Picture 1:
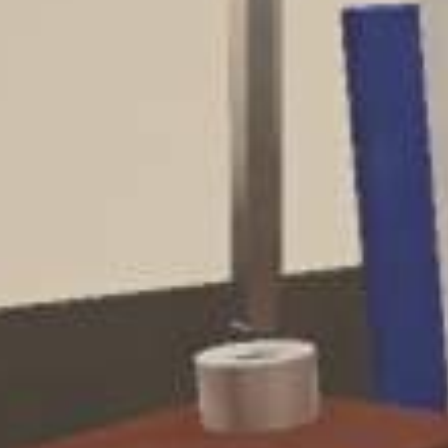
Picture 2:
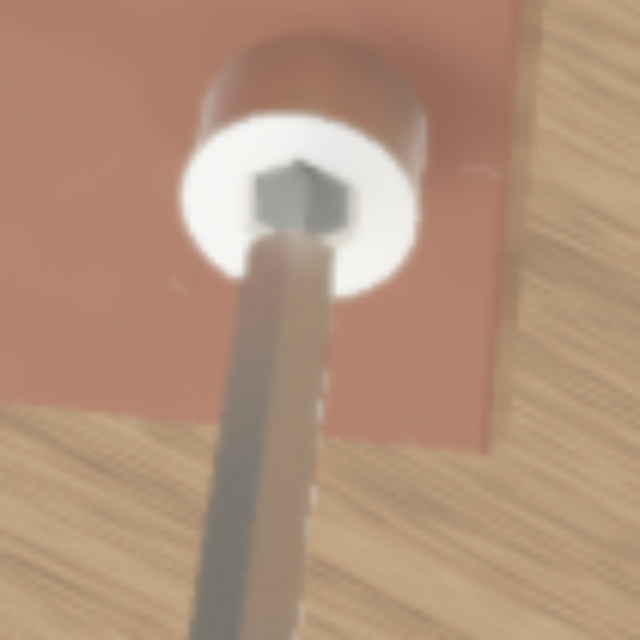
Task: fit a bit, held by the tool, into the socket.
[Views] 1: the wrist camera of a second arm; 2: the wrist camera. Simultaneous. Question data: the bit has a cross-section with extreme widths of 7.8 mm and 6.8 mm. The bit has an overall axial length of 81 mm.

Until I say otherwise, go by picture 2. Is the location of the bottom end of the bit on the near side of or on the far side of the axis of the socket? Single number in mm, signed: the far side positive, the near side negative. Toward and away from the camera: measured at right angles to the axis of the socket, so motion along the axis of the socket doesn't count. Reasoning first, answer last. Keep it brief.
Picture 2: tip at (291, 257), socket at (298, 209)
Picture 1: tip at (256, 324), socket at (255, 353)
Let g be the gap along the axis, d the offset away from picture 2's camera, and s the offset to the right in picture 2
s ≈ 0.1 mm
In picture 2 it looks 3.6 mm out along the axis: 0.66 g + 0.75 d = 3.6
In picture 1 it looks 4.3 mm out along the axis: 0.98 g - 0.16 d + 0.11 s = 4.3
Solving: g = 4.5 mm, d = 0.8 mm
So: 0.8
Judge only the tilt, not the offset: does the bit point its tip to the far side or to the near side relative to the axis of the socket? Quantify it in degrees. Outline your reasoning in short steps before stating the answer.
If it were straight, the bit would be seen about 43° from end-on
It's seen about 48° from end-on
Its back end leans 48 - 43 = 5° to the far side, so its tip points to the near side
So: near side, 5°
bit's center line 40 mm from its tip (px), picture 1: (255, 61)
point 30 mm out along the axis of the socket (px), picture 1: (235, 158)
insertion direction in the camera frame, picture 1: [0.05, 0.97, 0.23]
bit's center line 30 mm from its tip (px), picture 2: (247, 607)
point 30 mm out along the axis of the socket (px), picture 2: (242, 512)
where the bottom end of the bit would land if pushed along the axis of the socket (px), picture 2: (299, 218)
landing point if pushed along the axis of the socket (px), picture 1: (259, 353)
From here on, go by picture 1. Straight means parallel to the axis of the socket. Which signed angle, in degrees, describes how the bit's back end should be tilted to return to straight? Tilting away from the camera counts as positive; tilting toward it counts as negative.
+3°
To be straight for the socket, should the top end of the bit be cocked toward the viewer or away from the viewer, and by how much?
Away from the viewer, 3°
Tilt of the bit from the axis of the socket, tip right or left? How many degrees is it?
left, 5°
